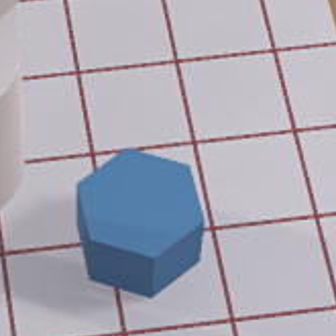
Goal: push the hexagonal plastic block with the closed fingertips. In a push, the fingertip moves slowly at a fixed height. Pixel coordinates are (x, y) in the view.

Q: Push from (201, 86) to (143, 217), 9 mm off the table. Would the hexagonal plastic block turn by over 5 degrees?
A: No

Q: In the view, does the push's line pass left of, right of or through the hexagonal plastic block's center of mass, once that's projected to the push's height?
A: Through it
